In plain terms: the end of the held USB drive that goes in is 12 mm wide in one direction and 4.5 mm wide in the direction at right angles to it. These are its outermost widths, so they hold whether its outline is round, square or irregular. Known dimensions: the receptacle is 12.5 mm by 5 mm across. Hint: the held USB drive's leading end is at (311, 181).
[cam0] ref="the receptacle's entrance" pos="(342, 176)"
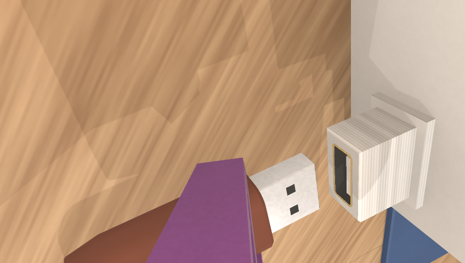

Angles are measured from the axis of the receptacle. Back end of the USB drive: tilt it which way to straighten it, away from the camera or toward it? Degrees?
Toward the camera, 2°
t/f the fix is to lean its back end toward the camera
true
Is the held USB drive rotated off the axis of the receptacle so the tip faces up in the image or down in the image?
Up
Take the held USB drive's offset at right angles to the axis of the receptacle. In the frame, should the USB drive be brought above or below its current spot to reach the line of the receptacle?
Below
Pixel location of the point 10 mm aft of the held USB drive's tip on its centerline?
(267, 202)
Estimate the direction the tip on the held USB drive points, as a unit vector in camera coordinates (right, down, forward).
[0.89, -0.38, 0.24]
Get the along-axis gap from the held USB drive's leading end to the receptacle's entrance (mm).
6.5 mm
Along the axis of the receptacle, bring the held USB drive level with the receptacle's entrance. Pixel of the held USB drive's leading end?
(338, 168)
